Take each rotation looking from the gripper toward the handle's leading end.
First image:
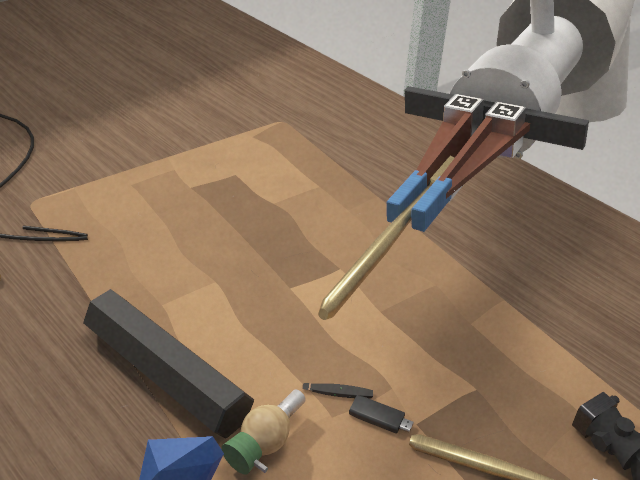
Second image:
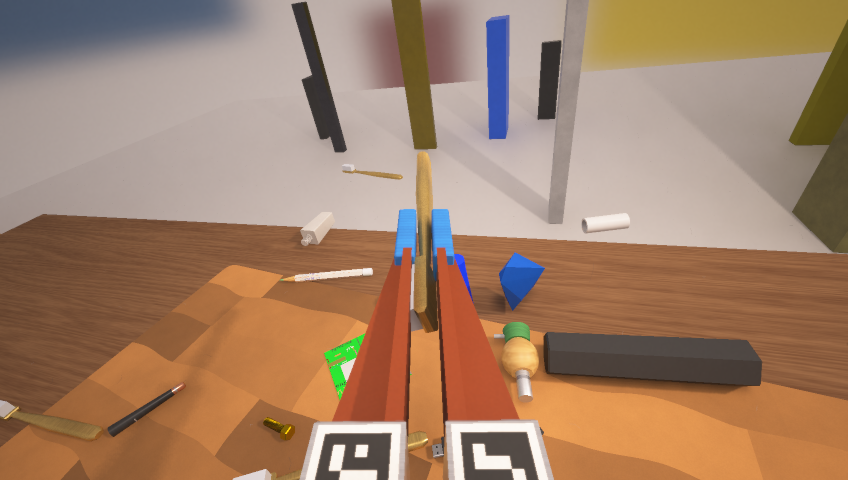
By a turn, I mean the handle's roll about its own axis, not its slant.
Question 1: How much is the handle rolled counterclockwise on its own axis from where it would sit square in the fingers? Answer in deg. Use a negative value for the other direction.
18
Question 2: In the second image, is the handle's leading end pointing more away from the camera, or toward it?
away
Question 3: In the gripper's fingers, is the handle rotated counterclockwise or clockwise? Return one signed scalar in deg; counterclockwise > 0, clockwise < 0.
18
